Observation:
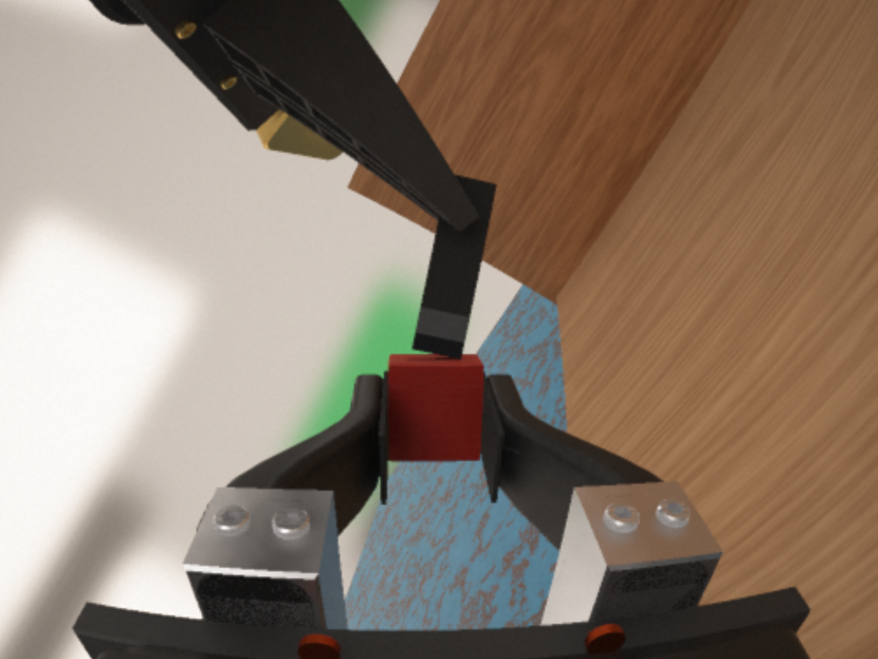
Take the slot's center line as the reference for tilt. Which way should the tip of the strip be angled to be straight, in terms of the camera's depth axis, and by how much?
Away from the camera, 7°
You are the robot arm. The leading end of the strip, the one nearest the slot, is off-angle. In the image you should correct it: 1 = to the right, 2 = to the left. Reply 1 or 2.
1
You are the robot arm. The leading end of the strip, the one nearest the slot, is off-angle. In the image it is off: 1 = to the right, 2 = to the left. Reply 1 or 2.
2
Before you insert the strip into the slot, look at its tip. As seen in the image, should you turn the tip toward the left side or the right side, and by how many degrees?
The right side, 11 degrees
